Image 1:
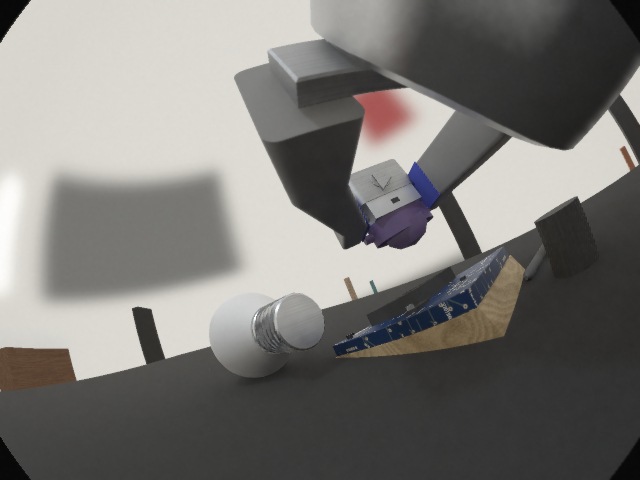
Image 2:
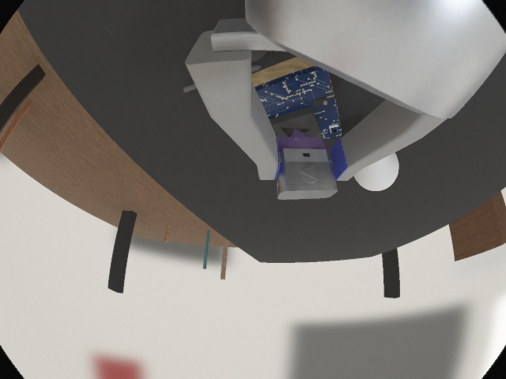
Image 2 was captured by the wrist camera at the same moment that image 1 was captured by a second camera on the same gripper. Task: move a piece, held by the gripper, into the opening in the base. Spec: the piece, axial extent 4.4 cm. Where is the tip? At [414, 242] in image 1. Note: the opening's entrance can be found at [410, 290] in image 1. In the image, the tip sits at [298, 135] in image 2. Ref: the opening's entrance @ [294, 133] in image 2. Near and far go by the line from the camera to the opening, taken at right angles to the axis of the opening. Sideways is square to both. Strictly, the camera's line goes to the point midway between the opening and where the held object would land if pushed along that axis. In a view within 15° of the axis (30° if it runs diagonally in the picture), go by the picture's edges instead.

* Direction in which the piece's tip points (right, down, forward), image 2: [-0.03, -0.95, 0.32]
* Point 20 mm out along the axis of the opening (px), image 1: [393, 260]
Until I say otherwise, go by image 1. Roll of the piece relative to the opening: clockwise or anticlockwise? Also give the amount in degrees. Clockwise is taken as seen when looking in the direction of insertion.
Clockwise, 30°
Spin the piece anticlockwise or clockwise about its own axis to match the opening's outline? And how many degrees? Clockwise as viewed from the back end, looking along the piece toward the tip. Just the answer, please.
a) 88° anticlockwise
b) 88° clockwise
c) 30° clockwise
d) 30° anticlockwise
d
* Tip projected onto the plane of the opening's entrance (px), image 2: [294, 115]
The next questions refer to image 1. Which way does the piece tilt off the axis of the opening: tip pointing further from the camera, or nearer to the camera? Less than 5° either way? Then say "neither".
neither
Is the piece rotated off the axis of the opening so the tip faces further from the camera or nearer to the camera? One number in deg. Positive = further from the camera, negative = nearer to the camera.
-1
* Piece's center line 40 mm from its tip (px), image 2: [306, 188]
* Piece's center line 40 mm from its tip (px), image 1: [371, 182]
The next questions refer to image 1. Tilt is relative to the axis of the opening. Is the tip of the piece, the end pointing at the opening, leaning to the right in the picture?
Yes
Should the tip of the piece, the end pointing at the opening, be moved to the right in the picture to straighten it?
No
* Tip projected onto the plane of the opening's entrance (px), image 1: [434, 277]
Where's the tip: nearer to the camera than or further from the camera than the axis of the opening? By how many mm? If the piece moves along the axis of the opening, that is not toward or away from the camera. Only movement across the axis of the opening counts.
Nearer, 19.2 mm
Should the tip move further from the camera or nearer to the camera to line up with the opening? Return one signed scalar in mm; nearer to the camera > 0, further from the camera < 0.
-19.2
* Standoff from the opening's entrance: 19.6 mm
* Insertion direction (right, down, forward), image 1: [0.42, 0.84, -0.35]
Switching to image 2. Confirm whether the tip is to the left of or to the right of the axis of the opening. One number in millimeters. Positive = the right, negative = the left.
2.7
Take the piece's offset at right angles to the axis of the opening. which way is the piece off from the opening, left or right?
right
